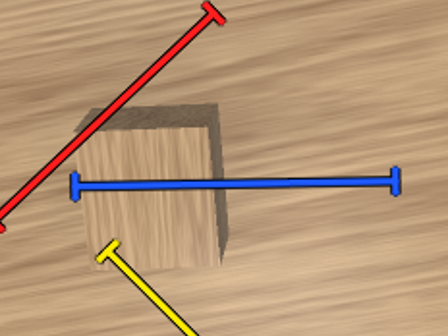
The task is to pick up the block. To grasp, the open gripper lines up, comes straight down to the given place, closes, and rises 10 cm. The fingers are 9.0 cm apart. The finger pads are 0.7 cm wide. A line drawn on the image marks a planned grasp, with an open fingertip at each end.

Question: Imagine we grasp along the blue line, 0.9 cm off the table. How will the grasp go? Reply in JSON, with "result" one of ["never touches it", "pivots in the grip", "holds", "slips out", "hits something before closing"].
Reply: {"result": "holds"}
